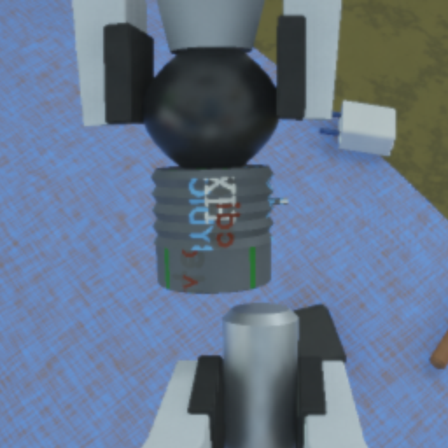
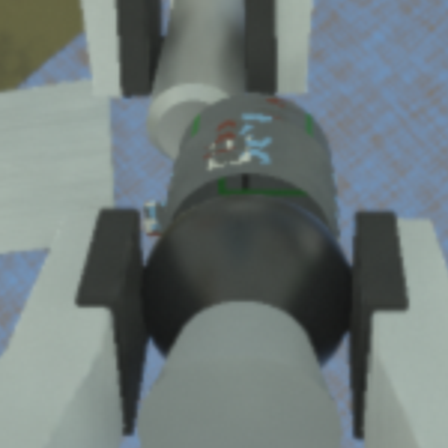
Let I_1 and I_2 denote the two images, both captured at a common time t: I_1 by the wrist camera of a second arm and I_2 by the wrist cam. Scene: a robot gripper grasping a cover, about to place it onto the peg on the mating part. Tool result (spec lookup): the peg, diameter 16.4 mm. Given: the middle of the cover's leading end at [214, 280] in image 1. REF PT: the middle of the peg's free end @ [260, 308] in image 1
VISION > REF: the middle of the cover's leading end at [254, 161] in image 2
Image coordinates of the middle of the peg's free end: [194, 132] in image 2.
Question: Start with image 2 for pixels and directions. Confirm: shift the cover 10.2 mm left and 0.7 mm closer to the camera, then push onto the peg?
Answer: Not yet. Swing the cover's rear end 4° farther from the camera, pivoting on its leading end. Then make that move, and guide it straight on.
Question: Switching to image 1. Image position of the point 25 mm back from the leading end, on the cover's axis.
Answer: [212, 164]
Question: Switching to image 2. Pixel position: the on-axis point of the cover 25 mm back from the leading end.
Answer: [249, 247]
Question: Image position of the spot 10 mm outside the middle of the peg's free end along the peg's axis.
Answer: [189, 166]
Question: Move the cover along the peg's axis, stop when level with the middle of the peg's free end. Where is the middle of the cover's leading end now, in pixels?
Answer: [255, 142]
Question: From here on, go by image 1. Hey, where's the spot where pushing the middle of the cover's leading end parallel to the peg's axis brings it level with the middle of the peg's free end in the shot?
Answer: [214, 306]
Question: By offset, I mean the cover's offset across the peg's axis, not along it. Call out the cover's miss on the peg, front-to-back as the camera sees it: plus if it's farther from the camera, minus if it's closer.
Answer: +2.6 mm
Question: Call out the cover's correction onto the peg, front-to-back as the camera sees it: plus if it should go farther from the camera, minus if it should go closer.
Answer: -2.6 mm
